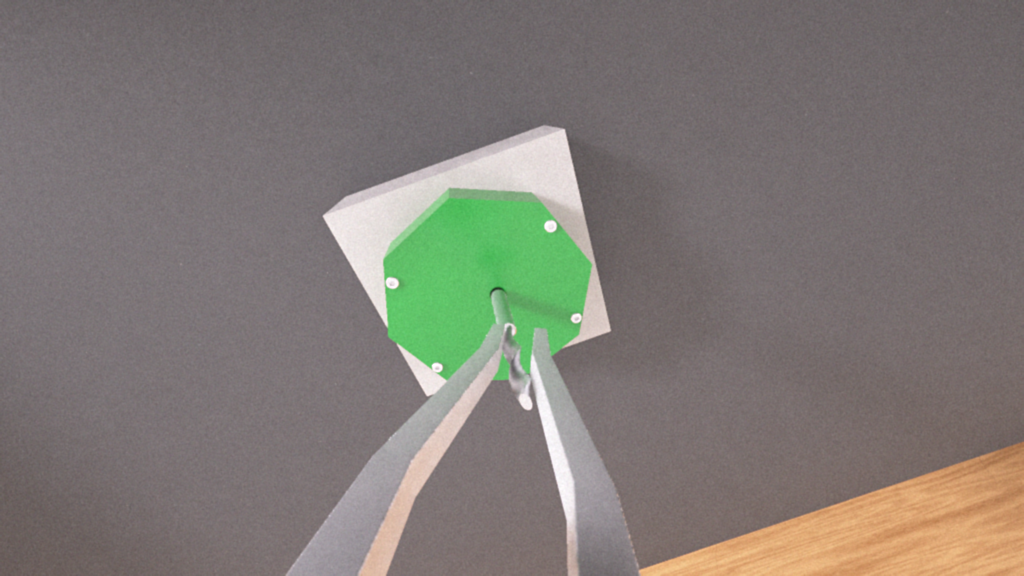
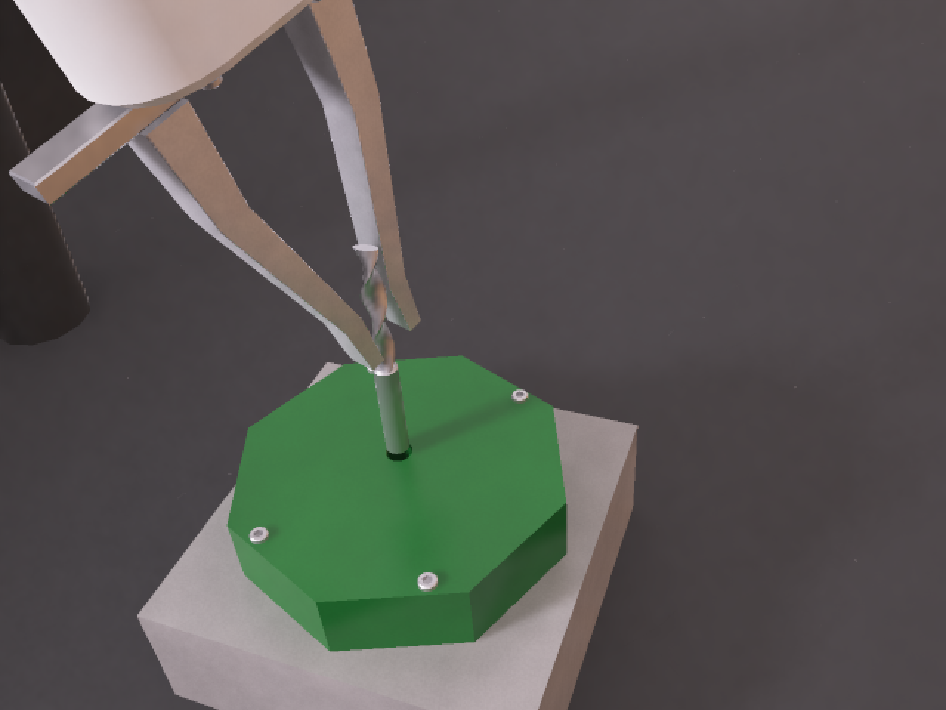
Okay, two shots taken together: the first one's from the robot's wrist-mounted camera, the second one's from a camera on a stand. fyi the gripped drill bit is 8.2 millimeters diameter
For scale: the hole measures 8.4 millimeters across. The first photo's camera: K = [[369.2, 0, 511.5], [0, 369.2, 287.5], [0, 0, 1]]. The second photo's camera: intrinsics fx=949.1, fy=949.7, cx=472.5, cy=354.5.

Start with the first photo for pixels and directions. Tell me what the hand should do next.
It's lined up and straight, so guide it straight in.
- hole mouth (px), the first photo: [498, 294]
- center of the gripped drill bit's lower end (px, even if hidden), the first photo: [498, 295]
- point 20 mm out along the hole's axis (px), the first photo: [502, 312]
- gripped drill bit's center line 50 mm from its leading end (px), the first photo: [512, 348]
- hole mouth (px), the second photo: [399, 451]
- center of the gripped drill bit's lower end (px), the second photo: [398, 447]
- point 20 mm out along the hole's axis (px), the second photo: [392, 409]
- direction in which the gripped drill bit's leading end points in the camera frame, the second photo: [0.07, 0.77, 0.63]
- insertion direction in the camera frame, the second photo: [0.07, 0.77, 0.63]
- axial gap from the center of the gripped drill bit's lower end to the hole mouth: 0.2 cm
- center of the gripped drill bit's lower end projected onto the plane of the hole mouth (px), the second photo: [398, 450]
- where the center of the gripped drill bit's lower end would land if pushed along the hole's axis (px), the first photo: [498, 294]
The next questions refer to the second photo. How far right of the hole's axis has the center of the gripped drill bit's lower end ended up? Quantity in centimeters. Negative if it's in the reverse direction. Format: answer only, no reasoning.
0.0
